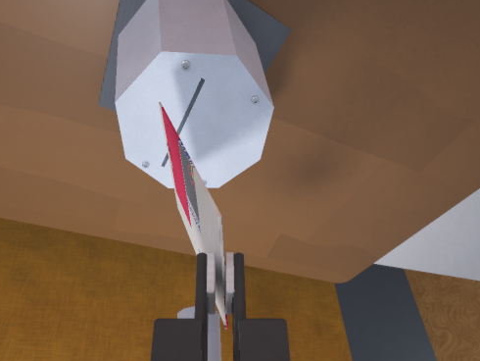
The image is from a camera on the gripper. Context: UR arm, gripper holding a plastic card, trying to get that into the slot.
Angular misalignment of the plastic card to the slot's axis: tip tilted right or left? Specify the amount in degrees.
left, 10.6°
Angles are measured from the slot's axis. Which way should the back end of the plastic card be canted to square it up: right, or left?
It should be canted left.
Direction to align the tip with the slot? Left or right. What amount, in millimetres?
right, 7 mm
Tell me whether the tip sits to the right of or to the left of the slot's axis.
left
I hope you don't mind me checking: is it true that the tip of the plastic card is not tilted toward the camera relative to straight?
Yes
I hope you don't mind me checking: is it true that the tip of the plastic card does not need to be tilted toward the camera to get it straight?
No
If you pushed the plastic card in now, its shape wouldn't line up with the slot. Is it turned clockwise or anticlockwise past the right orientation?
It's turned anticlockwise past it.
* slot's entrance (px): (180, 128)
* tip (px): (170, 161)
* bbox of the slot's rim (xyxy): [161, 79, 205, 166]
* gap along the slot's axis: 24 mm
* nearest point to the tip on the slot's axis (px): (183, 160)
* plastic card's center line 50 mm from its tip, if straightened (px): (175, 245)
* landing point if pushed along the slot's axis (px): (168, 129)
